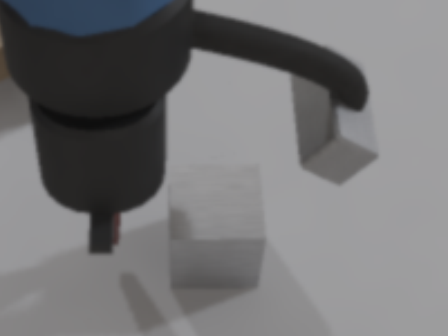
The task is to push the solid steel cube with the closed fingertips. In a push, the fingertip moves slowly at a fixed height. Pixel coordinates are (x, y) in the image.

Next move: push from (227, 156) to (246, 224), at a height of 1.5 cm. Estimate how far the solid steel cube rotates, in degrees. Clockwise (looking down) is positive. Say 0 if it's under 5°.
29
